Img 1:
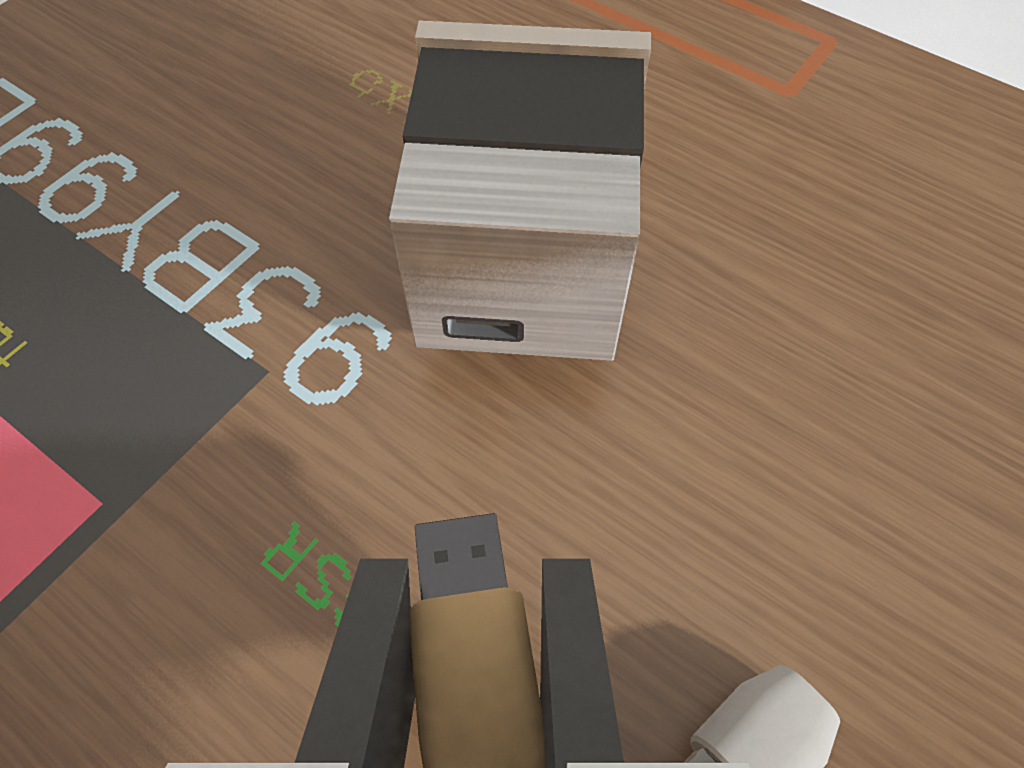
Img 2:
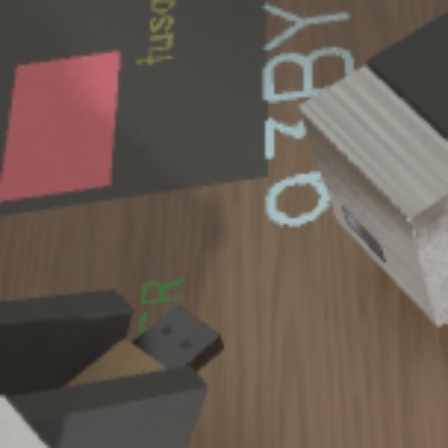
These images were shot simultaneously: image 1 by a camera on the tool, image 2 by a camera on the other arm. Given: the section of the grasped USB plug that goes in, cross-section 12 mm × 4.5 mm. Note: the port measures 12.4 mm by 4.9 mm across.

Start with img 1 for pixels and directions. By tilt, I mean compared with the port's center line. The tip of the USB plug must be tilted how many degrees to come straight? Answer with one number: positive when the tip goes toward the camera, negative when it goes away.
+8°
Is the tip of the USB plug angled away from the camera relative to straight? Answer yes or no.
yes
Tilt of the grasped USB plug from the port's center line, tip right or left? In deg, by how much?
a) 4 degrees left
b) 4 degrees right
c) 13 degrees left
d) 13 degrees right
c
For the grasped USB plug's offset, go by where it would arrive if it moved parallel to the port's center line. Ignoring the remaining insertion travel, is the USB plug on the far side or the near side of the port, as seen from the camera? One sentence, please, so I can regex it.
It is on the near side.
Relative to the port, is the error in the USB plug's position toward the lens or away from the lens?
Toward the lens
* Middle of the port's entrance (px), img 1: (483, 329)
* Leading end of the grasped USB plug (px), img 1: (456, 524)
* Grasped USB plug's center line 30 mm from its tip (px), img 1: (482, 740)
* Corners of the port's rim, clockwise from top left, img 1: (447, 318), (518, 323), (518, 339), (449, 334)
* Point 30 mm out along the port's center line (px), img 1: (463, 488)
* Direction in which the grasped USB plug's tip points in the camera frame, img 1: [-0.15, -0.80, 0.58]
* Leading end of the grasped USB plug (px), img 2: (201, 326)
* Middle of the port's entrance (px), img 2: (363, 234)
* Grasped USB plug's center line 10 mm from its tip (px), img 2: (161, 359)
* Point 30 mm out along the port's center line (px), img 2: (239, 316)
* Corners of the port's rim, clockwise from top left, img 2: (344, 209), (378, 245), (383, 259), (349, 224)
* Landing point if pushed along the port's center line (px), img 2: (359, 222)
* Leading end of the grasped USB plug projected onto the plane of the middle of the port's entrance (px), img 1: (481, 316)
